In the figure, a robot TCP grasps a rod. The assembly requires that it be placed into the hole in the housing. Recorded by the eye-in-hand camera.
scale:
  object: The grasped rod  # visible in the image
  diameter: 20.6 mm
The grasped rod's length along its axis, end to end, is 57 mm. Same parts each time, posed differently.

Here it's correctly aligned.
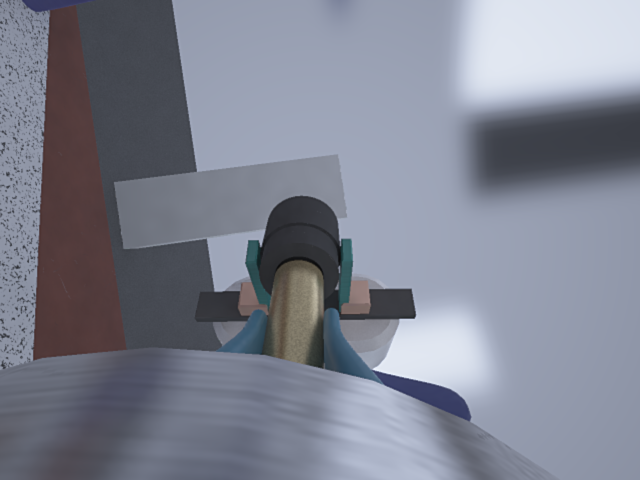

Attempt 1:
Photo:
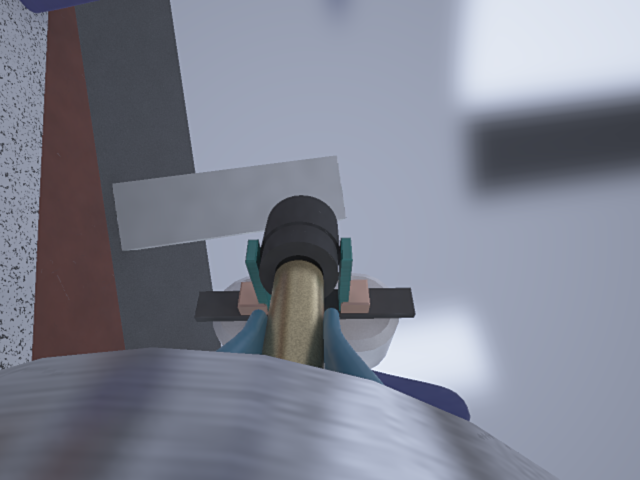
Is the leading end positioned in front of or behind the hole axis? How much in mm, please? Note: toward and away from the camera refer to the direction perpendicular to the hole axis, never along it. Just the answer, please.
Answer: Behind, 0.1 mm
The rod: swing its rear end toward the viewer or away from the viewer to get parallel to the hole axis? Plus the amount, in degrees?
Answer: Toward, 0.2°
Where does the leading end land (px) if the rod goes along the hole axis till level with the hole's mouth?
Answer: x=299, y=275

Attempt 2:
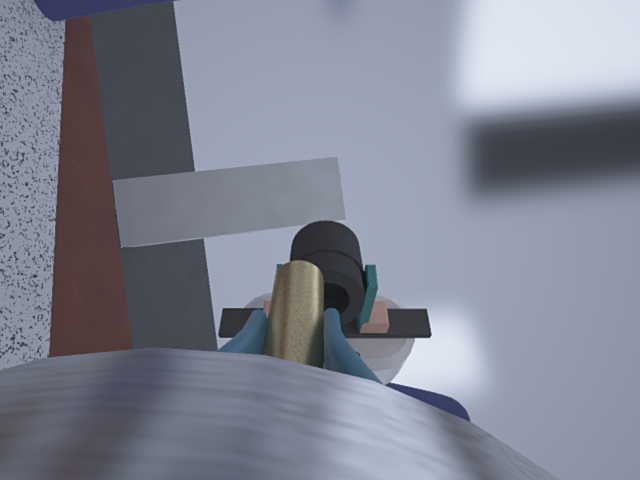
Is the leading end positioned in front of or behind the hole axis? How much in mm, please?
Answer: In front, 13.4 mm
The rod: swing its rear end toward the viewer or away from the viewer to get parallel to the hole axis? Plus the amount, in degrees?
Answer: 0.0°
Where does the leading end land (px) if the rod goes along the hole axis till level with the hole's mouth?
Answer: x=299, y=276

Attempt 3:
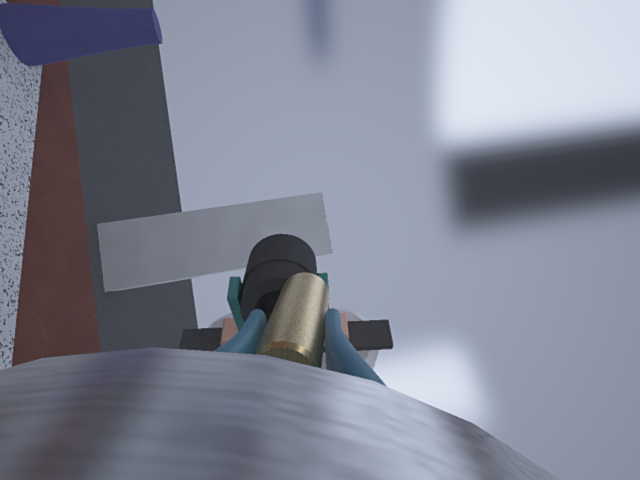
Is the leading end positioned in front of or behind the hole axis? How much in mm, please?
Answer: In front, 10.7 mm
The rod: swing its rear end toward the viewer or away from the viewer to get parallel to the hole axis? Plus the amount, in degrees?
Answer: Away, 11.0°
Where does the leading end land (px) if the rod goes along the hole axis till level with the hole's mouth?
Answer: x=305, y=290

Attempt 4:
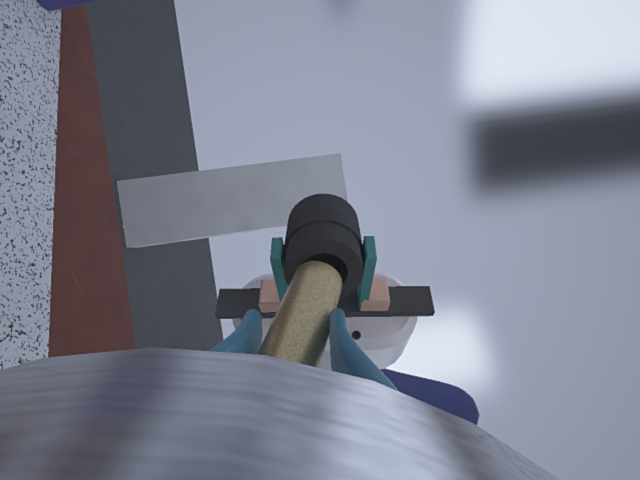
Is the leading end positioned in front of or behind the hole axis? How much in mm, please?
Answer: Behind, 0.2 mm
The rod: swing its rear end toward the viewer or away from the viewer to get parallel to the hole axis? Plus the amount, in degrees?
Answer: Away, 0.1°
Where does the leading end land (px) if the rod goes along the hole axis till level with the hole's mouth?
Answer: x=318, y=273

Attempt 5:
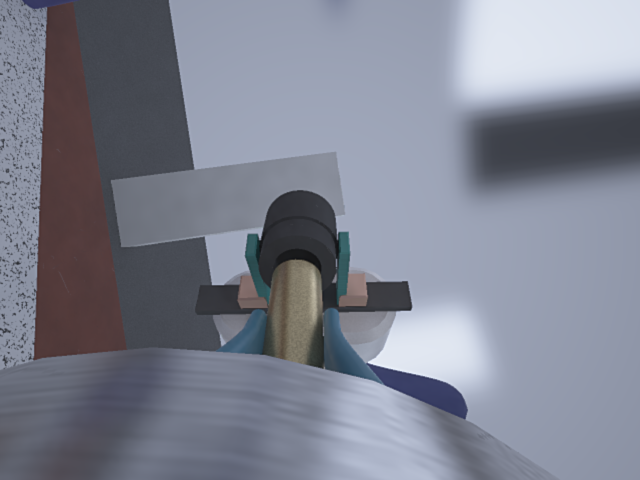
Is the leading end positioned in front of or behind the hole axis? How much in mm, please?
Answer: Behind, 0.1 mm
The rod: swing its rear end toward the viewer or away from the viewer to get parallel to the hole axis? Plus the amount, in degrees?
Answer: Toward, 0.9°
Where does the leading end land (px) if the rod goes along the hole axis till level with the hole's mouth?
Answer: x=297, y=268

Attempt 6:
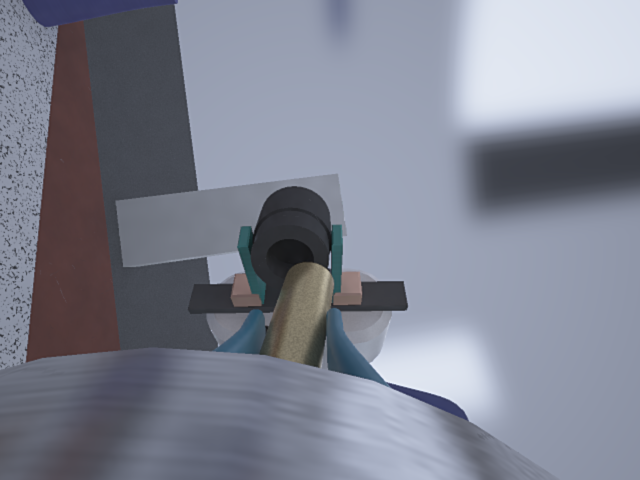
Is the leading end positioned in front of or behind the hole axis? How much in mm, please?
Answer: Behind, 5.1 mm
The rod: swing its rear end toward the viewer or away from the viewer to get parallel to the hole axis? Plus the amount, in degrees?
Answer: Toward, 1.2°
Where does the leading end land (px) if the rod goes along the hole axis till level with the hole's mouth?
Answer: x=310, y=271

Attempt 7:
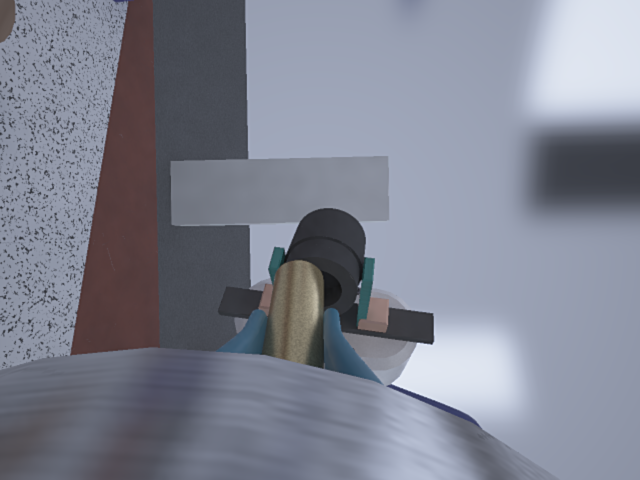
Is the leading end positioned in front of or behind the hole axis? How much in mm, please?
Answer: In front, 4.3 mm
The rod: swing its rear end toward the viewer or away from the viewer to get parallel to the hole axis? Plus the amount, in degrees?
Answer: Away, 2.5°
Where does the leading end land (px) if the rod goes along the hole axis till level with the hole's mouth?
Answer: x=299, y=276
